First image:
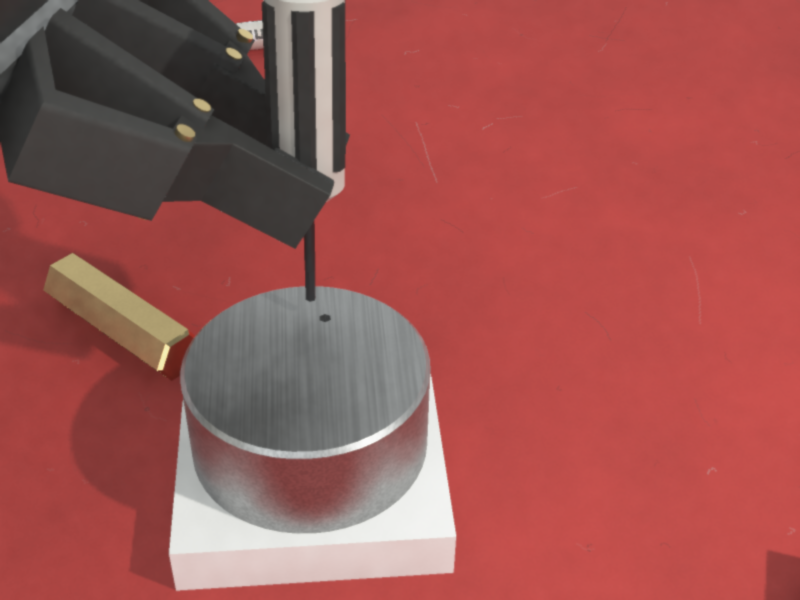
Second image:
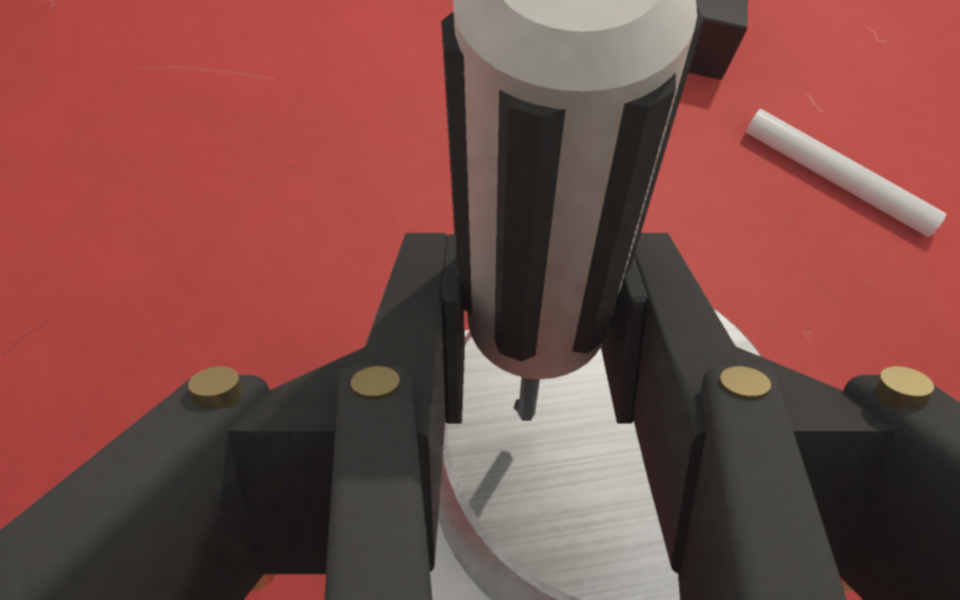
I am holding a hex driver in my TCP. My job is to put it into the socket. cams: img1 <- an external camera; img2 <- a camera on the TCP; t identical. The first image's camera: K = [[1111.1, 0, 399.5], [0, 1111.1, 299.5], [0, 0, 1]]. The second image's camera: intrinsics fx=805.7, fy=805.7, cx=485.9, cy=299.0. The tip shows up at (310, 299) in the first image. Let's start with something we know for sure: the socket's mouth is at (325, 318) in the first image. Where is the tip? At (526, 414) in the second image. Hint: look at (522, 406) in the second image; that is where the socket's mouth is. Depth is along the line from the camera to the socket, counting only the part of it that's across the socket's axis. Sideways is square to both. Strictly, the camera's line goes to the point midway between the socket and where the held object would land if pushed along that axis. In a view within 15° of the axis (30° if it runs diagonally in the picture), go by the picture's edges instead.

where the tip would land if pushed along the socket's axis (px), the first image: (311, 316)
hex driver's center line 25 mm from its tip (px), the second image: (533, 352)
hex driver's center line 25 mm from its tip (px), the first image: (309, 223)
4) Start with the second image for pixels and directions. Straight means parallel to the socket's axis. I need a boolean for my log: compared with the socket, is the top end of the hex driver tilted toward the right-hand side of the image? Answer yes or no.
no
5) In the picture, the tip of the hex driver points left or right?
right
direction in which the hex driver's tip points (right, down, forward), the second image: [0.00, 0.49, 0.87]
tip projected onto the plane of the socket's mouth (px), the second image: (521, 426)
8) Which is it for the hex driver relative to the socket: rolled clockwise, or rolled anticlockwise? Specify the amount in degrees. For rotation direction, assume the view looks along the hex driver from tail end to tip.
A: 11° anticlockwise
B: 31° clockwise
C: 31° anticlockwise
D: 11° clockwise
D
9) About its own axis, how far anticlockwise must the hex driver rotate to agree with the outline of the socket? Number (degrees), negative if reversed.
11
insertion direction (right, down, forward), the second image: [-0.11, 0.49, 0.87]
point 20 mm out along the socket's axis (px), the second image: (540, 361)
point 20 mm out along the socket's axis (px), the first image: (322, 263)
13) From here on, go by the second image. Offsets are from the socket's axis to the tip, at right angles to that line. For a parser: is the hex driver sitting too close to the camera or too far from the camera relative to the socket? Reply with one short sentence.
It is too close to the camera.
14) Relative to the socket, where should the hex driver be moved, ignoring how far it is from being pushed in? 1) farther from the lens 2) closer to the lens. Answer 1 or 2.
1
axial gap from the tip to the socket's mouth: 6.4 mm
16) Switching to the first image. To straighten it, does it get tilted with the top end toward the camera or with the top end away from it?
Top toward
